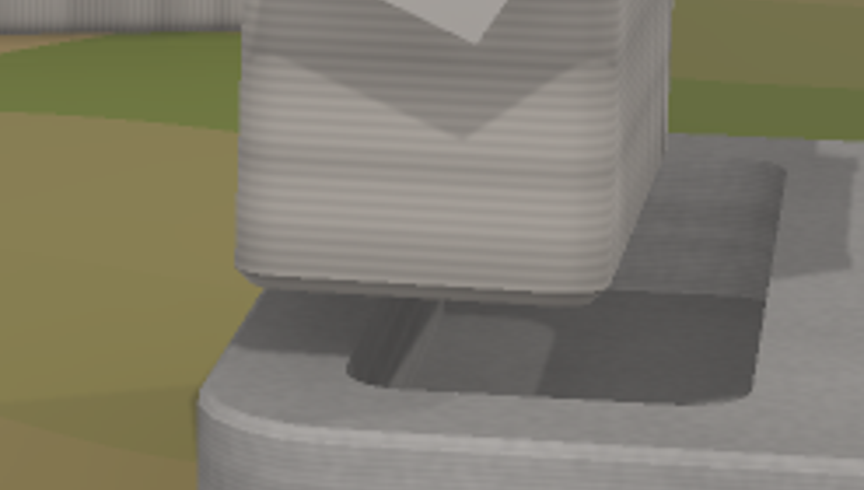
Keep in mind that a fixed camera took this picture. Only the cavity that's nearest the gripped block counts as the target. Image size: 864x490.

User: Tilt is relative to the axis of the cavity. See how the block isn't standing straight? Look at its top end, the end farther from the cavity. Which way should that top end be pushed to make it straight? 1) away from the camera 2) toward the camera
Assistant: 2

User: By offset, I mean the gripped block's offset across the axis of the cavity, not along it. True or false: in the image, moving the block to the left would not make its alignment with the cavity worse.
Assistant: False

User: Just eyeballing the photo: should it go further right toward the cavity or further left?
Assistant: It should go further right.

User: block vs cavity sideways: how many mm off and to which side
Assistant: 6.4 mm, left
